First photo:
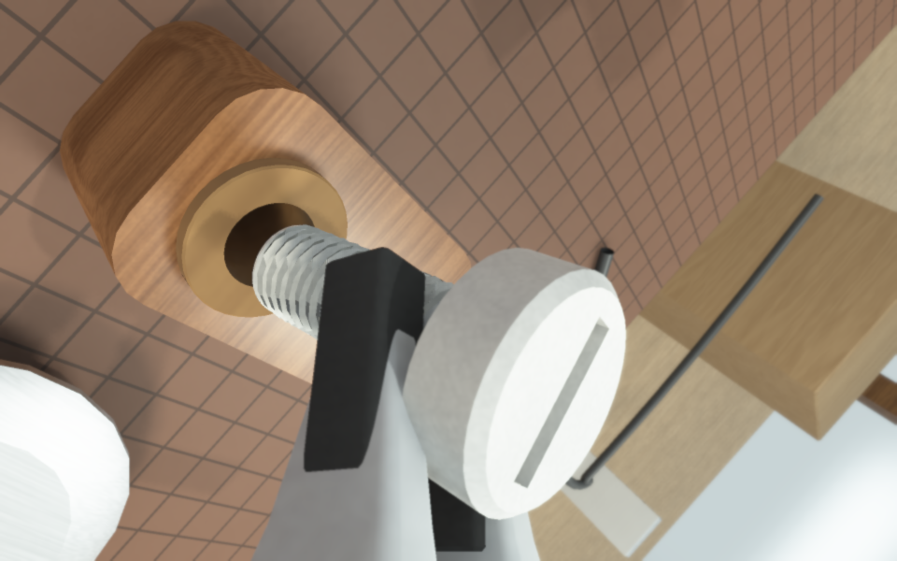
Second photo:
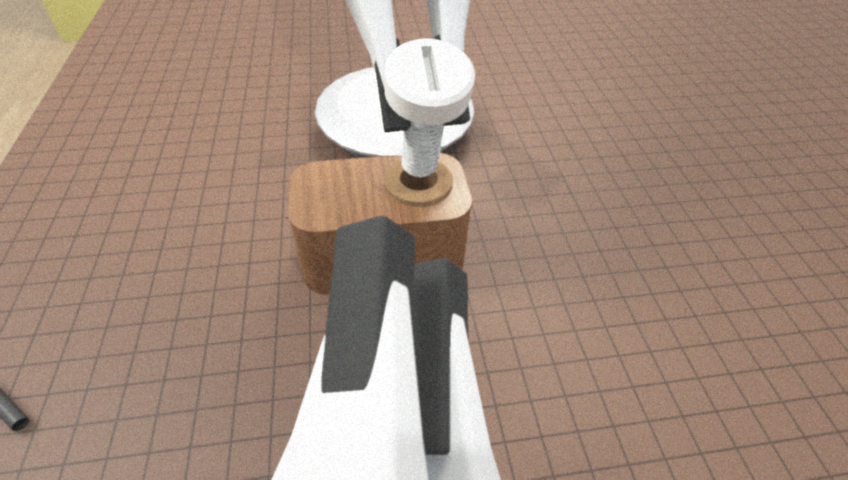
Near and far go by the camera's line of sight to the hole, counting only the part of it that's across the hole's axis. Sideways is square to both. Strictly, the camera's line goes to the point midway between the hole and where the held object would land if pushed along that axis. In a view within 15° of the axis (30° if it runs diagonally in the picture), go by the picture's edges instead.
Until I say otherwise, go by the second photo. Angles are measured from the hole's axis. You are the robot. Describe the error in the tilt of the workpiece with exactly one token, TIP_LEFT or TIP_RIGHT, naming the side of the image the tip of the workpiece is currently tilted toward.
TIP_LEFT
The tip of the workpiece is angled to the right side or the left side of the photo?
It is angled to the left side.
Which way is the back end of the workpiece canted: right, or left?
It's canted right.
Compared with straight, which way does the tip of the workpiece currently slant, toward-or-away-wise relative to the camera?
Away from the camera
